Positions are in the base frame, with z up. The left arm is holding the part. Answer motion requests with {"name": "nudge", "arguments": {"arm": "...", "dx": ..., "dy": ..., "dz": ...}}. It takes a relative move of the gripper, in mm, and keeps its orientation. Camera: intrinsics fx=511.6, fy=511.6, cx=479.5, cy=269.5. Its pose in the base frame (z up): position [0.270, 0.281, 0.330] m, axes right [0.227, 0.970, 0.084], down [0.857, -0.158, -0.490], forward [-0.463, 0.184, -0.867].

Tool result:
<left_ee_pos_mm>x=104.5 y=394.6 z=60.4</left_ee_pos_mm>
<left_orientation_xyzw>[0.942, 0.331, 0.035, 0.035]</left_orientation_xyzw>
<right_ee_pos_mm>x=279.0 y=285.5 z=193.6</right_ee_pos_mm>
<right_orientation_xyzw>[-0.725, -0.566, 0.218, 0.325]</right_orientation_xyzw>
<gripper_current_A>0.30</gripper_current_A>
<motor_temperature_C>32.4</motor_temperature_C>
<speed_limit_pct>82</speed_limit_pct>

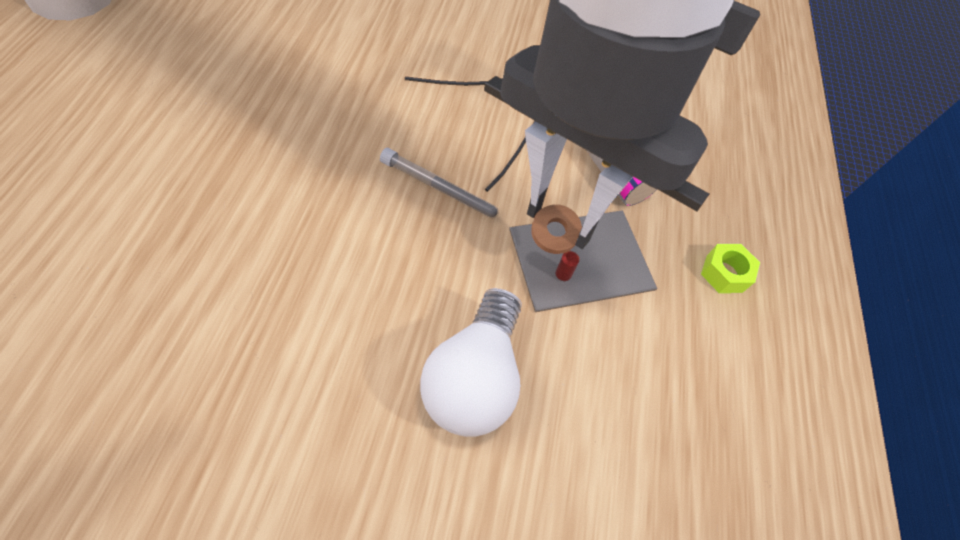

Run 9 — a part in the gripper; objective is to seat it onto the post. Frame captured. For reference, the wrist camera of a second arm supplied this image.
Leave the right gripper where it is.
{"name": "nudge", "arguments": {"arm": "right", "dx": 0.0, "dy": 0.0, "dz": 0.0}}
